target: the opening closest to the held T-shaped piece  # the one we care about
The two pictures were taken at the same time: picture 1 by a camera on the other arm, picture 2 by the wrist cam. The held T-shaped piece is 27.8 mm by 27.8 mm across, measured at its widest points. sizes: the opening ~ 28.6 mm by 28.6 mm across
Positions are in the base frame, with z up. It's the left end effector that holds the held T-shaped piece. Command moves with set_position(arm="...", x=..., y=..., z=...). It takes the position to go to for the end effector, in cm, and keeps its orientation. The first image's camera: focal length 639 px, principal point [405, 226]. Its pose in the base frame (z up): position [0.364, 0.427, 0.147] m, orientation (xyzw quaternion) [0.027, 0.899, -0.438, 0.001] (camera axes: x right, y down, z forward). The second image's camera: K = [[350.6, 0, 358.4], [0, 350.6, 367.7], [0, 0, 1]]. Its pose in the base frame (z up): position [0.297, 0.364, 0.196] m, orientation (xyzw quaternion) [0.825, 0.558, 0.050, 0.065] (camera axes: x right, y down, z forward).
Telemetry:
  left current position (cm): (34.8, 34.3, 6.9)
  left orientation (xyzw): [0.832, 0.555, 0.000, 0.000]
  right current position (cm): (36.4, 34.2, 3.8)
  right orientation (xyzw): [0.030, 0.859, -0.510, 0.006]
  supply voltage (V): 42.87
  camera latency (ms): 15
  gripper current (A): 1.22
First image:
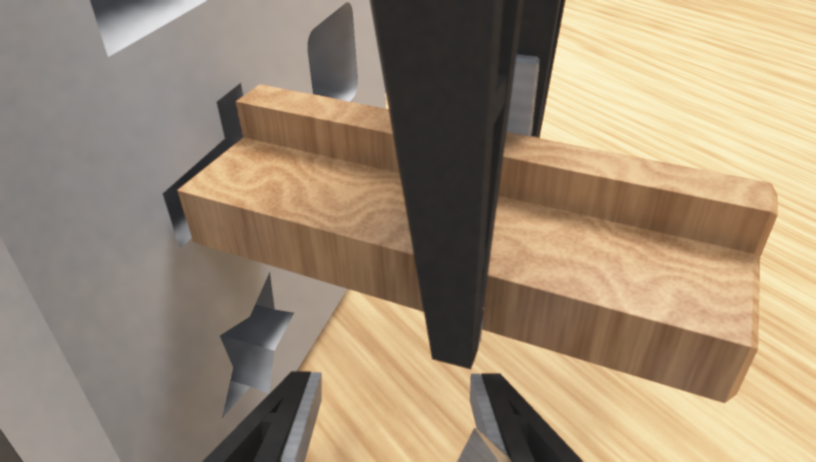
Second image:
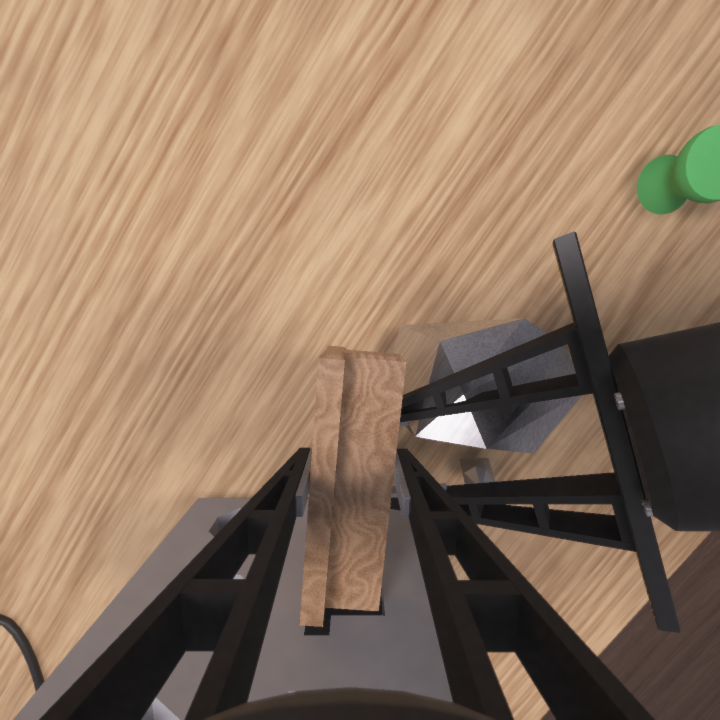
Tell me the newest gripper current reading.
1.22 A
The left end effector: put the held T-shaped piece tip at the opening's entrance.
set_position(arm="left", x=35.0, y=34.4, z=6.9)
